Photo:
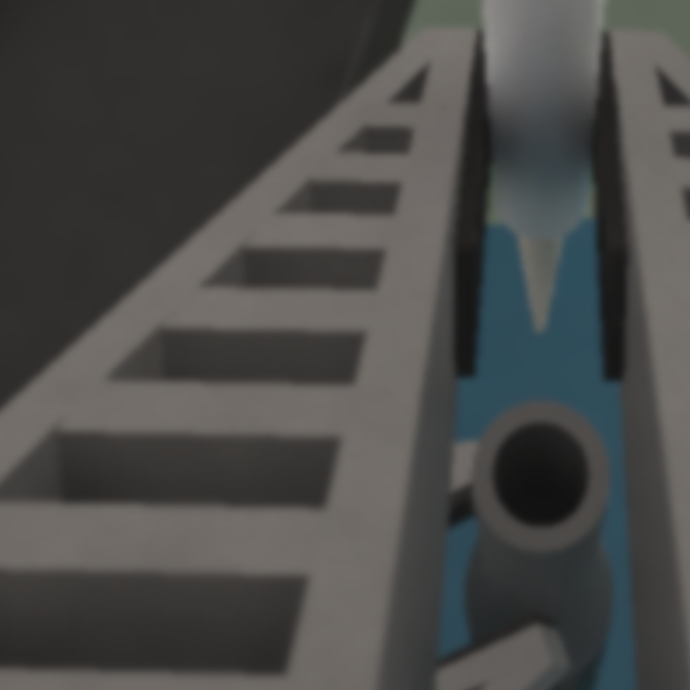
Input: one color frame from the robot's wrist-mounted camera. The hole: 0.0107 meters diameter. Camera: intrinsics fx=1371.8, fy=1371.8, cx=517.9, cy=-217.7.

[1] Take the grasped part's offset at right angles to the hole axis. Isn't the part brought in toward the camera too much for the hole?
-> No
